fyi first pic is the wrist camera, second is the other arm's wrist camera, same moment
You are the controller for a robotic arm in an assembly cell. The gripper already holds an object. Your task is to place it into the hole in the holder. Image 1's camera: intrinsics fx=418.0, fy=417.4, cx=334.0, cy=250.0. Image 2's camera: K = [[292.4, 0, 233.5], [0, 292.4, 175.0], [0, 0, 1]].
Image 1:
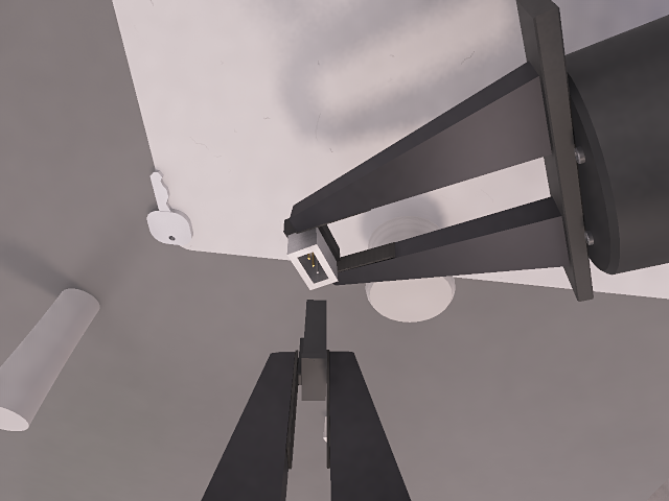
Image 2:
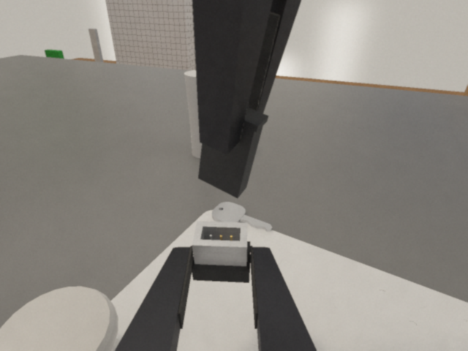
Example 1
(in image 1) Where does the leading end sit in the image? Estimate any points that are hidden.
(316, 317)
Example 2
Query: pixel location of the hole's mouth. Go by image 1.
(313, 268)
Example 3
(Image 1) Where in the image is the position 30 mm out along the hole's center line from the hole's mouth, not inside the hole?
(314, 326)
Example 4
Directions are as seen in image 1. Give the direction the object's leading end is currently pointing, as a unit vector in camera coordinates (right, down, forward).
[-0.02, -0.49, 0.87]
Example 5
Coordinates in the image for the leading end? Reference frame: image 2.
(222, 183)
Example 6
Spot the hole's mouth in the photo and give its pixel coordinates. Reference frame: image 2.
(220, 233)
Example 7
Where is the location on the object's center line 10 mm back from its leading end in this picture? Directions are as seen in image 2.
(226, 161)
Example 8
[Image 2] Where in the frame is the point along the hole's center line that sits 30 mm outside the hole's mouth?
(217, 176)
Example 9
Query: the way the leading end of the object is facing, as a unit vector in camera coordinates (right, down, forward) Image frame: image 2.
[-0.16, 0.74, 0.65]
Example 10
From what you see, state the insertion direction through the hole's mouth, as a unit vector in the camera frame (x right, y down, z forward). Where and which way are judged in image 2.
[0.01, 0.78, 0.62]
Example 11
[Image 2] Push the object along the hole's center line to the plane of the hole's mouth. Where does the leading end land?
(224, 236)
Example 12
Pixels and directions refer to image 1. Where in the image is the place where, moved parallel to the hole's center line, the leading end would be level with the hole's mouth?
(315, 264)
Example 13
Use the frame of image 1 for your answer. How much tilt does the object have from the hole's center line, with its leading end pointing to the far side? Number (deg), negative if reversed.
+10
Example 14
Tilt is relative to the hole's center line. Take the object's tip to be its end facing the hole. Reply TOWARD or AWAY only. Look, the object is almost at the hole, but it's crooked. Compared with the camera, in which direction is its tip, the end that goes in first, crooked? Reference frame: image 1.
AWAY
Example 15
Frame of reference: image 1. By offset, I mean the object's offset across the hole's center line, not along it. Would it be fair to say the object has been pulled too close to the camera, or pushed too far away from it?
pulled
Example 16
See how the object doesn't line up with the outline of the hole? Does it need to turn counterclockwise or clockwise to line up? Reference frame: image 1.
counterclockwise
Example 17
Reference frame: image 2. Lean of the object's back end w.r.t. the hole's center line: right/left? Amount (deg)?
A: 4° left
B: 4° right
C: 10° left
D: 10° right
D
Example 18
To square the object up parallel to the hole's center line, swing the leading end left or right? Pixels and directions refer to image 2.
right
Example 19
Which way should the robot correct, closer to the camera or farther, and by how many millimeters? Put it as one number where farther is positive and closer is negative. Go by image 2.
+2 mm
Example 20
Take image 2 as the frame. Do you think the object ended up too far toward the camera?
Yes
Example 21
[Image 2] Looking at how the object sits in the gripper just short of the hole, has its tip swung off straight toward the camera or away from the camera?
Its tip has swung 3° away from the camera.
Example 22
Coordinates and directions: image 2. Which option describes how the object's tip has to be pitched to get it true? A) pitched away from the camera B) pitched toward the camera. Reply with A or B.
B
